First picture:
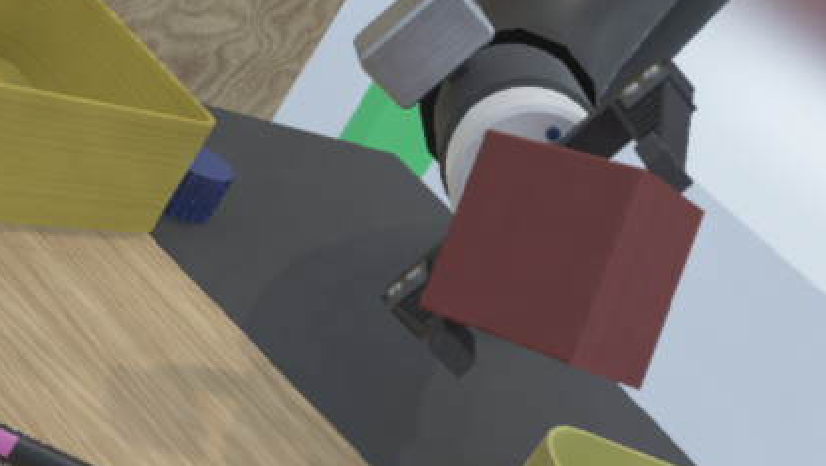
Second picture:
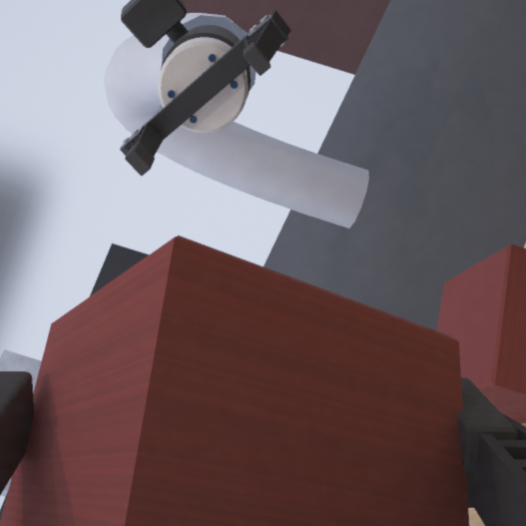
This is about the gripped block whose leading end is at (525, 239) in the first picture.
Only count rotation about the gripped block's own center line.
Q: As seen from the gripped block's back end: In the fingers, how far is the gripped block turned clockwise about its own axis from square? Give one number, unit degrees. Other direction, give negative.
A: 32
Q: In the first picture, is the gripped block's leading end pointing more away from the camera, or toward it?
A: toward
